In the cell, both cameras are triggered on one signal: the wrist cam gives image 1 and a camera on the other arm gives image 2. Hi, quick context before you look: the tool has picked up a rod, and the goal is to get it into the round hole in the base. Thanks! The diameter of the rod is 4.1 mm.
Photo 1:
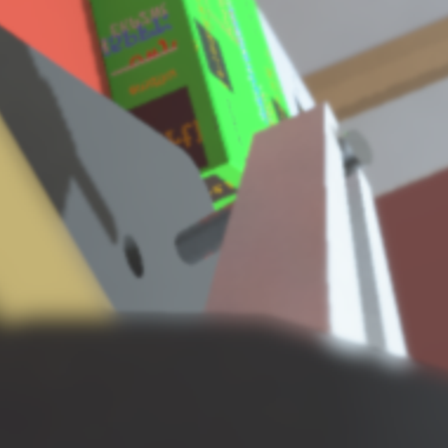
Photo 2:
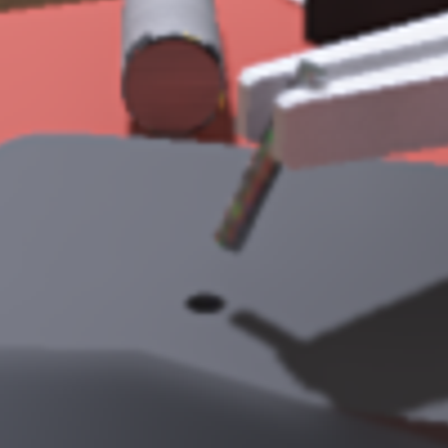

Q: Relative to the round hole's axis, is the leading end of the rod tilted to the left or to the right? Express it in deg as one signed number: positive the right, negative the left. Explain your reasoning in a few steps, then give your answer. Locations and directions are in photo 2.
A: Leading end at (228, 242)
20 mm back along its center line: (292, 110)
If it were straight, that would be at (231, 93)
The difference has a component of 61.2 px to the right
At about 7.77 px/mm, that's 61.2 / 7.77 = 7.9 mm
Its back end leans asin(7.9 / 20) = 23° that way, so its leading end points to the left
=> -23

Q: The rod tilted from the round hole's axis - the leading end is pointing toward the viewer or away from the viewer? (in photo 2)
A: Away

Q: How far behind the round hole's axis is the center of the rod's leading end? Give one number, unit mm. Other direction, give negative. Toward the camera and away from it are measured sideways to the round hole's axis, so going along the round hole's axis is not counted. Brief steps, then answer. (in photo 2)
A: Photo 2: leading end at (228, 242), round hole at (205, 303)
Photo 1: leading end at (187, 247), round hole at (133, 256)
Let g be the gap along the axis, d the offset away from photo 2's camera, and s the offset to the right in photo 2
s ≈ 2.8 mm
In photo 2 it looks 7.5 mm out along the axis: 0.89 g + 0.45 d = 7.5
In photo 1 it looks 1.5 mm across the axis (down is positive): 0.99 d - 0.13 s = 1.5
Solving: g = 7.5 mm, d = 1.9 mm
=> 1.9

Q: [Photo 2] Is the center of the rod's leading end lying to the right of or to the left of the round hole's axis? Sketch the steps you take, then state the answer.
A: Leading end at (228, 242), round hole at (205, 303)
Gap along the axis ≈ 7.5 mm
Pushed straight in, it lands at (227, 297)
Its miss has a component of 21.4 px to the right
Scale that way ≈ 7.7 px/mm
Offset = 21.4 / 7.7 = 2.8 mm
=> Right
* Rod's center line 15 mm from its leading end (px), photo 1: (281, 193)
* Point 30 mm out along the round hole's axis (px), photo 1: (363, 161)
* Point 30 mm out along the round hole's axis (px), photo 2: (209, 78)
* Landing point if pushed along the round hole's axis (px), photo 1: (129, 271)

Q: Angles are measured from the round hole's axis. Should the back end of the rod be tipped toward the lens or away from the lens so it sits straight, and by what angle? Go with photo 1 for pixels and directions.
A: Away from the lens, 23°

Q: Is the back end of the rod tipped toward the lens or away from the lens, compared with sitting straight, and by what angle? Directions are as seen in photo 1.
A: Toward the lens, 23°

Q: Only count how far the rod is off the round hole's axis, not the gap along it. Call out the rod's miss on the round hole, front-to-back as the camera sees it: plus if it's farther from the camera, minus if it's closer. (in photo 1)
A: -3.0 mm
